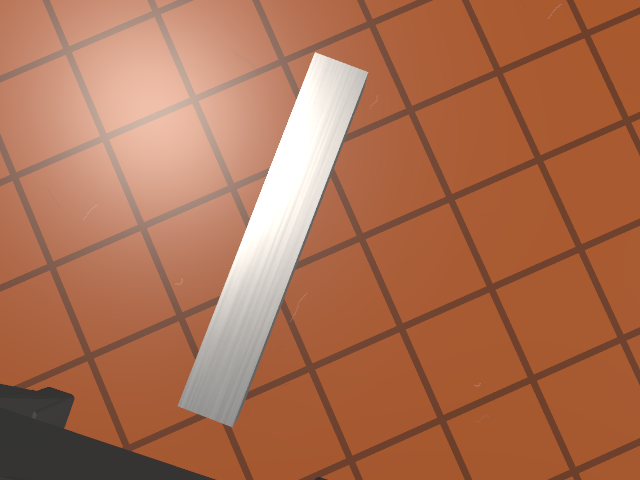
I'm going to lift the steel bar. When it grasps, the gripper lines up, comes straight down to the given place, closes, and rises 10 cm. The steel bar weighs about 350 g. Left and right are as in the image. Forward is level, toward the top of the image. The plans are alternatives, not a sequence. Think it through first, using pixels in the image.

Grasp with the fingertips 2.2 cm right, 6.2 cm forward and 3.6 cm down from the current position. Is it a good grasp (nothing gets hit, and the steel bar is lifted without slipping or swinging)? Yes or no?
Open fingertips: (182, 195) and (381, 261)
Their height above the table: 2.6 cm
Way in: clear.
Between the pads: nothing. They close 0.7 cm short of it.
Answer: No

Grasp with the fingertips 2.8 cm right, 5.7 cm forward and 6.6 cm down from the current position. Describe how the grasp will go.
Open fingertips: (213, 218) and (391, 276)
Their height above the table: -0.3 cm
Way in: a finger hits the table at (213, 205).
Answer: A finger hits the table on the way in.

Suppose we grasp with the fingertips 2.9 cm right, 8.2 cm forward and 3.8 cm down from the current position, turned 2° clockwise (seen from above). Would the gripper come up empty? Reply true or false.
Open fingertips: (206, 128) and (402, 199)
Their height above the table: 2.5 cm
Way in: clear.
Between the pads: nothing. They close 0.6 cm short of it.
Answer: true
